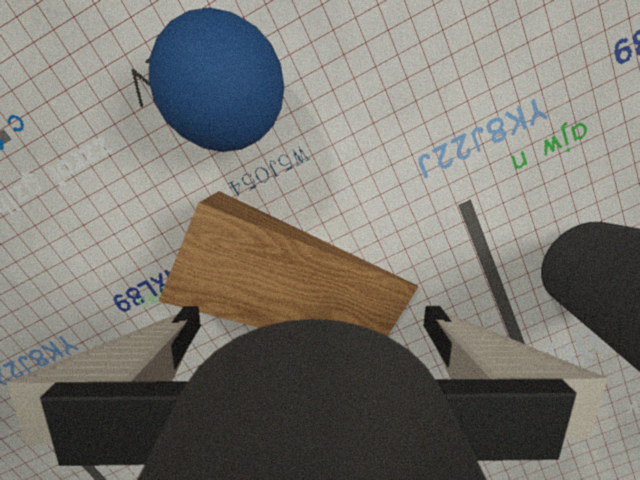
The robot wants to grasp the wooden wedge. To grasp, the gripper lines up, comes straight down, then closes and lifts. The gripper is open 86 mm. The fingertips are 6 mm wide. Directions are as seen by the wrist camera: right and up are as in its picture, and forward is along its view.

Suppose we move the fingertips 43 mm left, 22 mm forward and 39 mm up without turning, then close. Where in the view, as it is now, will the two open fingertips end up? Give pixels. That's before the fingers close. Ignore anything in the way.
(122, 219) and (314, 219)

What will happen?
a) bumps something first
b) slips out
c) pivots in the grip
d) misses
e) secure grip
b
